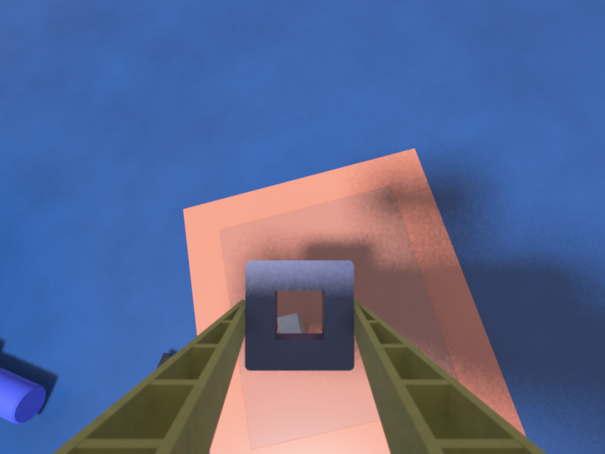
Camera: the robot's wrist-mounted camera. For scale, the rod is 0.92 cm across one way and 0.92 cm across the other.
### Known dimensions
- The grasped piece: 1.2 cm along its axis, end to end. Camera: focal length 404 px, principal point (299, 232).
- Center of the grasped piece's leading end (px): (299, 310)
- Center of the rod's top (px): (288, 325)
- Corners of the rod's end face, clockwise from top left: (276, 317), (296, 312), (301, 333), (280, 338)
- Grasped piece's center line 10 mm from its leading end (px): (299, 314)
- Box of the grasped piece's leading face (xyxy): [249, 260, 349, 361]
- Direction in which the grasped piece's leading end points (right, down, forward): [0.00, 0.06, 1.00]
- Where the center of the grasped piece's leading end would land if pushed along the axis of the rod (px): (313, 328)
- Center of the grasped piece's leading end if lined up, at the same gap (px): (268, 307)

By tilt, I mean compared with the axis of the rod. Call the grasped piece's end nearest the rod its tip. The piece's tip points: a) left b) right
a

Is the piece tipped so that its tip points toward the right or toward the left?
Its tip points toward the left.

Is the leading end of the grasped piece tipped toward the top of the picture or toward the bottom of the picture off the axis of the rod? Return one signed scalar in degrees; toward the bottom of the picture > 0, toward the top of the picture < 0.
-18

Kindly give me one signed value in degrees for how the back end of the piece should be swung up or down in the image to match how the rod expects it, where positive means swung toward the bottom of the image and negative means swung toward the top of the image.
-18°

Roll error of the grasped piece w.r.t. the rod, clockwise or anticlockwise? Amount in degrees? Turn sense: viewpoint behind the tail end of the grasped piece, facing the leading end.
Clockwise, 13°

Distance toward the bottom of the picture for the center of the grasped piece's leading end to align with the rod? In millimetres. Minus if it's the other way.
-1.3

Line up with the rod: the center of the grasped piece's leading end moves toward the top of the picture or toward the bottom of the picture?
Up
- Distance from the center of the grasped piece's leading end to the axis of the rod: 11.1 mm
